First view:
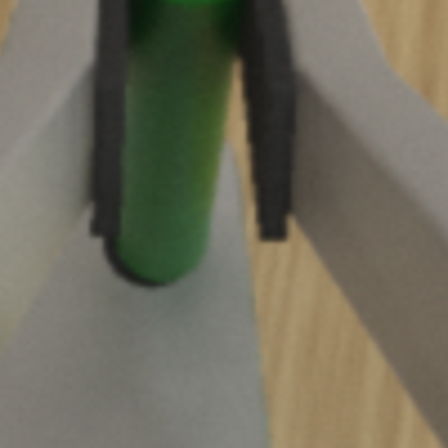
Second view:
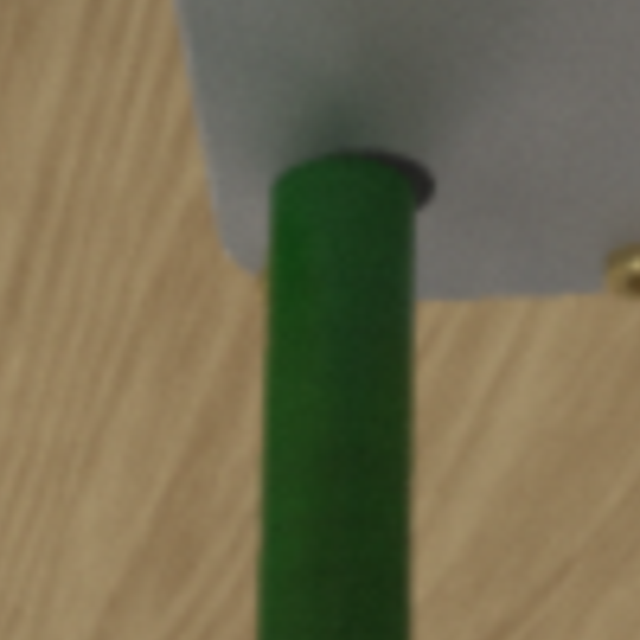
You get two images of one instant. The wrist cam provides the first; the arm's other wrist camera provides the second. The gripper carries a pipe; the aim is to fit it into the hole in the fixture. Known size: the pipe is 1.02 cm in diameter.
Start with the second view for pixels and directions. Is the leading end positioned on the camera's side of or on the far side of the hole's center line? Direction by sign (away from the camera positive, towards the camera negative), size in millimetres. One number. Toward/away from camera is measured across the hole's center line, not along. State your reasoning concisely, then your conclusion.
The second view: leading end at (342, 196), hole at (359, 188)
The first view: leading end at (162, 235), hole at (151, 240)
Let g be the gap along the axis, d the offset away from the second view's camera, and s the offset to the right in the second view
s ≈ -1.2 mm
In the second view it looks 0.5 mm out along the axis: 0.87 g + 0.5 d = 0.5
In the first view it looks 0.5 mm out along the axis: 0.37 g + 0.93 d - 0.03 s = 0.5
Solving: g = 0.4 mm, d = 0.4 mm
Answer: 0.4
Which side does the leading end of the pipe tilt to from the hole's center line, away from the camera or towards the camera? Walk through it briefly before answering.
If it were straight, the pipe would be seen about 60° from end-on
It's seen about 58° from end-on
Its rear end leans 60 - 58 = 2° towards the camera, so its leading end points away from the camera
Answer: Away
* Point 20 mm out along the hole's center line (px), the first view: (151, 162)
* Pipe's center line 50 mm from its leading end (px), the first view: (182, 36)
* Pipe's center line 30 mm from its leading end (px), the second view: (335, 591)
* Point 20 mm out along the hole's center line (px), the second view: (364, 451)
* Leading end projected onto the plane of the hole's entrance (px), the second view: (341, 191)
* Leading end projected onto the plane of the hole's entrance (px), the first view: (162, 236)
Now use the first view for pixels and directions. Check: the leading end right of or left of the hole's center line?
Right
